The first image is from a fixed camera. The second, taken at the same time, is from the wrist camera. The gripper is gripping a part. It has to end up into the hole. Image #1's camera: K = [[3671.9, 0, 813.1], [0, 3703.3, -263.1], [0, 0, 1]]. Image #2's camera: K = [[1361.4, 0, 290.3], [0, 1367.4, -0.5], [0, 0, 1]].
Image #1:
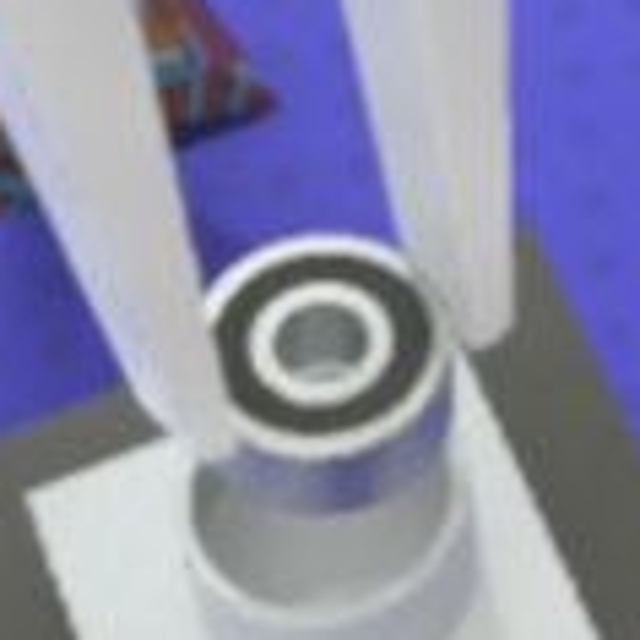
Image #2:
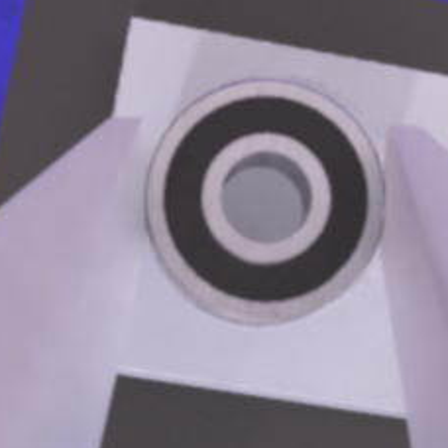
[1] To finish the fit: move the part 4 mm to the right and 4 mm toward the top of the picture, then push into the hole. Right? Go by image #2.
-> No. Tilt the part's tail end 5° to the right and 2° toward the top of the picture, pivoting on its leading end. Then make that move, and slide it straight in.
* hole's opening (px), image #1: (321, 489)
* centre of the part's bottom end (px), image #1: (326, 404)
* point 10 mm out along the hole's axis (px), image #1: (310, 438)
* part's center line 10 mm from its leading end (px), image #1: (321, 344)
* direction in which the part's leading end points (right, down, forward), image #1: [-0.05, 0.70, 0.71]
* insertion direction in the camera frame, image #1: [0.01, 0.64, 0.77]
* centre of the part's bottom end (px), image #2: (259, 210)
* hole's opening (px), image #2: (279, 192)
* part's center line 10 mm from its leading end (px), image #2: (266, 197)
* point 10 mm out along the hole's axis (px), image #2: (293, 176)
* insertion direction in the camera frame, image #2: [-0.17, 0.31, 0.93]
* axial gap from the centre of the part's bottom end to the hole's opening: 8 mm
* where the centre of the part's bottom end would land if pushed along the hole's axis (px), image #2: (249, 221)
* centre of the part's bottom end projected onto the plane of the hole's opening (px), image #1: (335, 444)
